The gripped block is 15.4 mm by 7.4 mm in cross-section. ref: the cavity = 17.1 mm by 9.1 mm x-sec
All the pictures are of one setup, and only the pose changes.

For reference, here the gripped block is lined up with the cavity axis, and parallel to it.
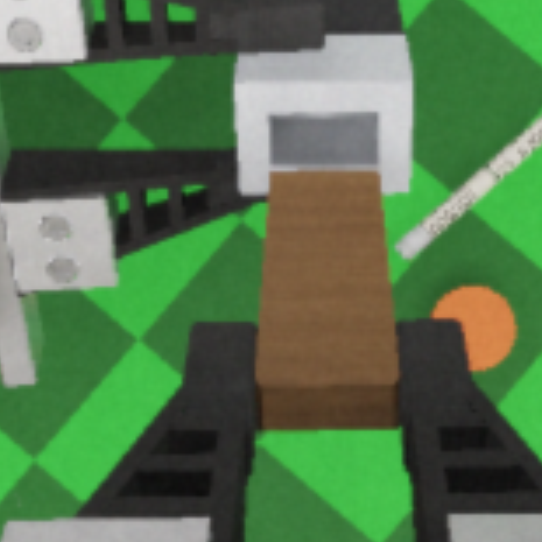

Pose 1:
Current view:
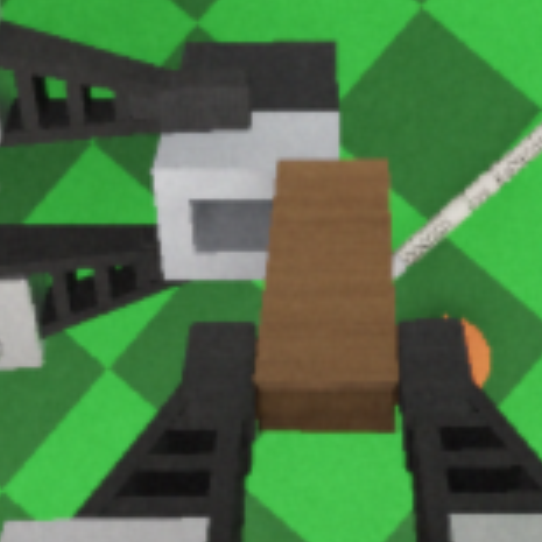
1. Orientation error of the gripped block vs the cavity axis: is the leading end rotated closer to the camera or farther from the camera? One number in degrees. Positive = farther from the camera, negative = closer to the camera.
-2
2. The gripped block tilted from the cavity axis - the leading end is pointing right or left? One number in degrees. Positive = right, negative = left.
1
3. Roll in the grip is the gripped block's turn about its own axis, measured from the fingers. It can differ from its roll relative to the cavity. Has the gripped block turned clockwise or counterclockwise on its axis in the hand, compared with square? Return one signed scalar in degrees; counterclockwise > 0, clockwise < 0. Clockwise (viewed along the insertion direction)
0
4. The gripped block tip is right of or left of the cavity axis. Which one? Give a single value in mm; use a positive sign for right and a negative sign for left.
11.7
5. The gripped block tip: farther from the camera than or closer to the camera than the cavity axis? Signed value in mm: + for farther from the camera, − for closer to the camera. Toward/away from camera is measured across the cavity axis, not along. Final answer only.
-10.2
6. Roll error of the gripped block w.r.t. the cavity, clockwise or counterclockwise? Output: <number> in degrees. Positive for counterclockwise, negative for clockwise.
0
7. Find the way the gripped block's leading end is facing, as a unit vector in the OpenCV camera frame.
[0.01, -0.61, 0.79]

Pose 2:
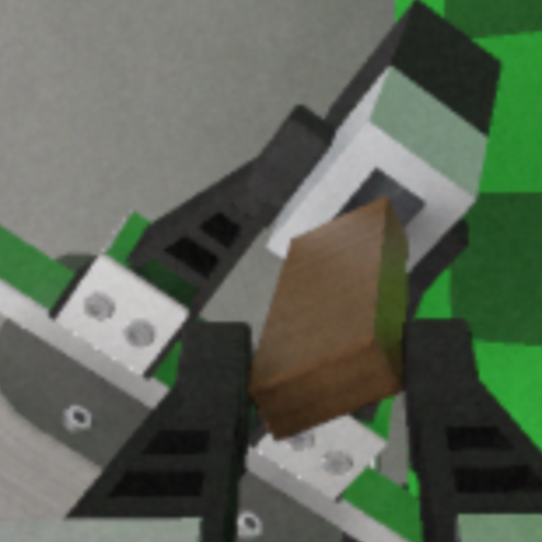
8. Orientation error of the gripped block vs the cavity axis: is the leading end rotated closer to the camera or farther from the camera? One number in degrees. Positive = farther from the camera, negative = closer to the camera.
14
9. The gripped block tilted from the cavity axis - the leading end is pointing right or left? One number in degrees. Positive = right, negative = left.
-3
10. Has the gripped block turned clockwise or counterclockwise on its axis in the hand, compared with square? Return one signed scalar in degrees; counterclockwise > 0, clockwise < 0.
26
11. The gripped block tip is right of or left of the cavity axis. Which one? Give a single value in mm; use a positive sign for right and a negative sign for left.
-1.8
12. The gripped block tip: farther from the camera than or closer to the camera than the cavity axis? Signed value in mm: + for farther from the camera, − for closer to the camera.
1.9
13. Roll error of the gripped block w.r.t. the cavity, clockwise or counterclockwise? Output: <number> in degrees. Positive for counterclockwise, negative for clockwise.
-28
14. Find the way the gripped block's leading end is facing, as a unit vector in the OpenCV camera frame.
[0.07, -0.40, 0.91]

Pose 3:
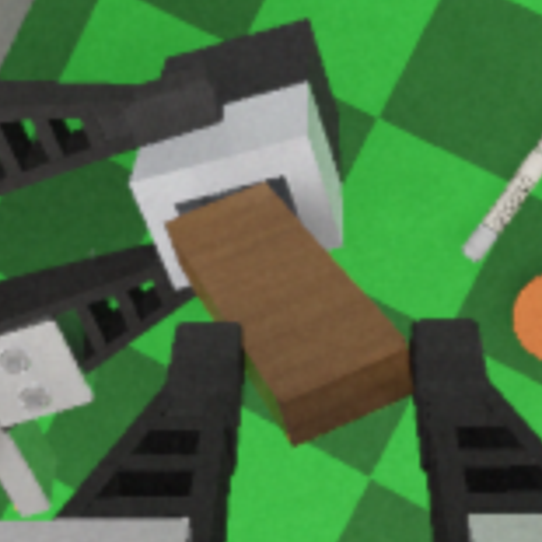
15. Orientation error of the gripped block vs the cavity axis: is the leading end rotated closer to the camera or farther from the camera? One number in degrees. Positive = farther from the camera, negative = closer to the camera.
9
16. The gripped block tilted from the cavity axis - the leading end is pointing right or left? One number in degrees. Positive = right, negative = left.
-20
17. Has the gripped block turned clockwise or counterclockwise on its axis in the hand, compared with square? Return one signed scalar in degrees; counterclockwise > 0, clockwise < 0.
14
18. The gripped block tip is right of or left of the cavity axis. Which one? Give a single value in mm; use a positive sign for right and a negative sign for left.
-2.5
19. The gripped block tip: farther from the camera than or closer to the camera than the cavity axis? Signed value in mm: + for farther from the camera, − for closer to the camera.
-1.9
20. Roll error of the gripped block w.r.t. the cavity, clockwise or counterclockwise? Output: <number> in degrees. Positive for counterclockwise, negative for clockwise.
-3
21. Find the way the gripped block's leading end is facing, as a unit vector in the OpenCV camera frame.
[-0.37, -0.45, 0.81]

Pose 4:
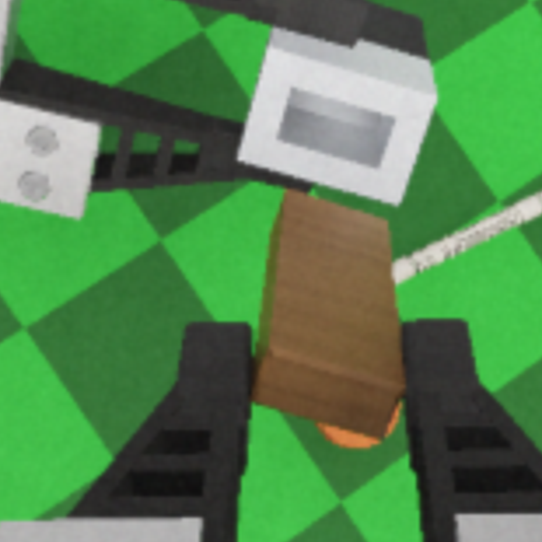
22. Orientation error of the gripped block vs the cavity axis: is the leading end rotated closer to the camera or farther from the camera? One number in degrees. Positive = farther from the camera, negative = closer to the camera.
2
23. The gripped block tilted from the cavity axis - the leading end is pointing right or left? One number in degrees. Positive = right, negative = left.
-1
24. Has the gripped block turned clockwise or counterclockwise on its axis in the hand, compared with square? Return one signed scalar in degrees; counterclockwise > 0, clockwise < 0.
-19
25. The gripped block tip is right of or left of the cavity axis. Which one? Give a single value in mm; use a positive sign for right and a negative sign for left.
-0.4
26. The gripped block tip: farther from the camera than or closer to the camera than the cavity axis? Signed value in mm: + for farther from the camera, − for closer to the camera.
7.6
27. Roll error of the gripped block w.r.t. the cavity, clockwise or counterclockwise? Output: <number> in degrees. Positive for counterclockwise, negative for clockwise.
-2
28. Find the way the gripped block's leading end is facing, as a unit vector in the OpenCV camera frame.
[0.00, -0.45, 0.89]

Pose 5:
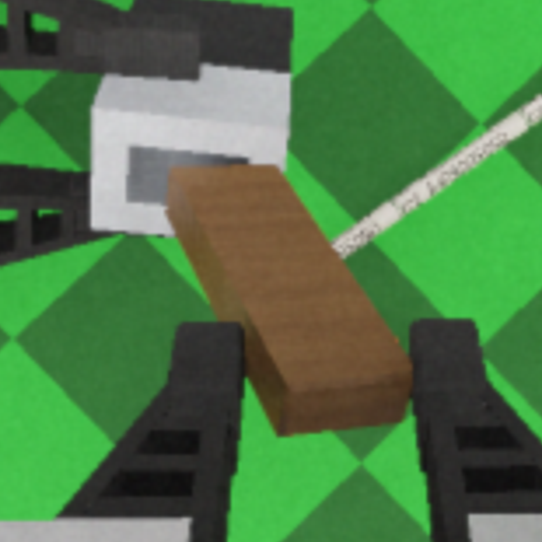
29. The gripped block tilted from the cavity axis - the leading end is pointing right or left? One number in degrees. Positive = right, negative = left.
-21
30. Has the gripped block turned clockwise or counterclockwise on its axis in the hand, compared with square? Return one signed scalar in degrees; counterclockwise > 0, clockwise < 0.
-11
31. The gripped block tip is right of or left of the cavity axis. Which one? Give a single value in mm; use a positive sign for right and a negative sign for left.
4.6
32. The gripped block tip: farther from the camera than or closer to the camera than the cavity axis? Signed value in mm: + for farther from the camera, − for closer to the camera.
-1.3
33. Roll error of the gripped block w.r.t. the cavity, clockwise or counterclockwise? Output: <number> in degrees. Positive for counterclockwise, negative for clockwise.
-3
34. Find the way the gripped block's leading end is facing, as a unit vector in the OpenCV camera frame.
[-0.36, -0.57, 0.74]
